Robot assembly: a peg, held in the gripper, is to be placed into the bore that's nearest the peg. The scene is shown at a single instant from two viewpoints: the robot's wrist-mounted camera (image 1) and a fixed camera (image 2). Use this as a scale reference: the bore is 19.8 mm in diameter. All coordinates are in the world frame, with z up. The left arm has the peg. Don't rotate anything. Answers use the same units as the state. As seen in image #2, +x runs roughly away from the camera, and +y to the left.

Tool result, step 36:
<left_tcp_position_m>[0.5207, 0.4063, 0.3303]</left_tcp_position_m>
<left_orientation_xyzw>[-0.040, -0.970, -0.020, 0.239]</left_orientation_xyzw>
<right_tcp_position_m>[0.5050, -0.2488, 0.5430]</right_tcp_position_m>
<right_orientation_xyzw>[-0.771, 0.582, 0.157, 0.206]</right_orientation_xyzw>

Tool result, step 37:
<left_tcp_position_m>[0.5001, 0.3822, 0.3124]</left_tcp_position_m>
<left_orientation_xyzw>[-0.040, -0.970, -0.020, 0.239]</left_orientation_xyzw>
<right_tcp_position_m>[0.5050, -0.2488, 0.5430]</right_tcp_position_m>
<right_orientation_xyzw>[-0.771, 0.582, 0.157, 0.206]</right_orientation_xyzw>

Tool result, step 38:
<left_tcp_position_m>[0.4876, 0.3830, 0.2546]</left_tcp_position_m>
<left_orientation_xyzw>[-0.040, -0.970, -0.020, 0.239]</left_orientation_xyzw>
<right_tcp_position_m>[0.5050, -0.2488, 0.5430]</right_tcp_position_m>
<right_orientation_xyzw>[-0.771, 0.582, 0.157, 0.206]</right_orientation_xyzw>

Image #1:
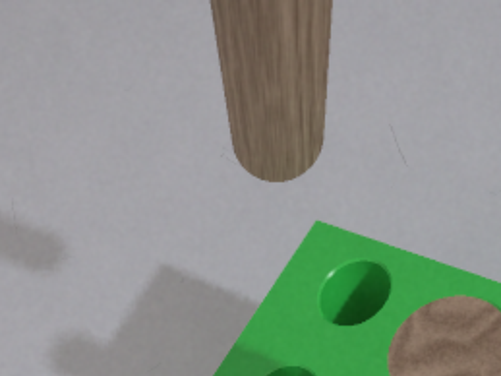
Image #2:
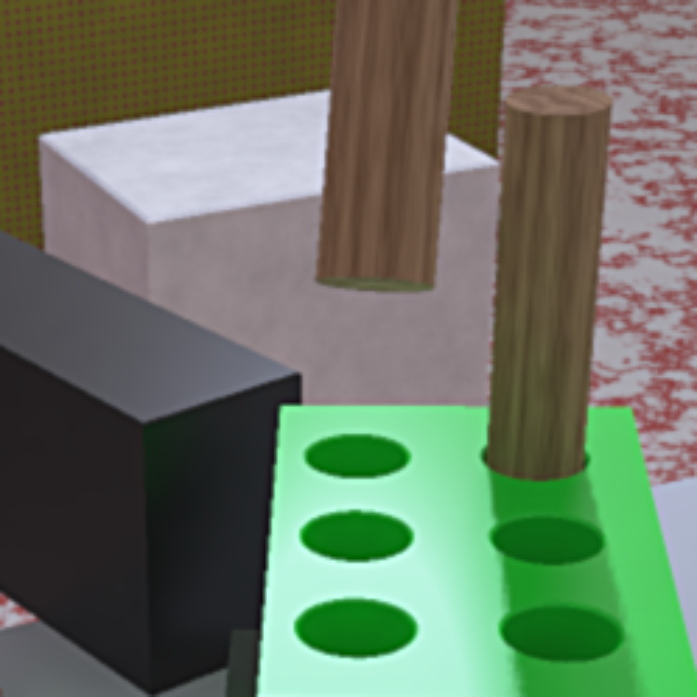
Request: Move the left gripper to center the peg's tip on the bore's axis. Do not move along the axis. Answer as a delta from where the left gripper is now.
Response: [-0.0042, 0.0018, 0.0000]
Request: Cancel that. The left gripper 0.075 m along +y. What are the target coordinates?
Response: [0.4876, 0.4580, 0.2546]
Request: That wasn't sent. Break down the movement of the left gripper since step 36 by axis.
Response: [-0.0331, -0.0233, -0.0757]
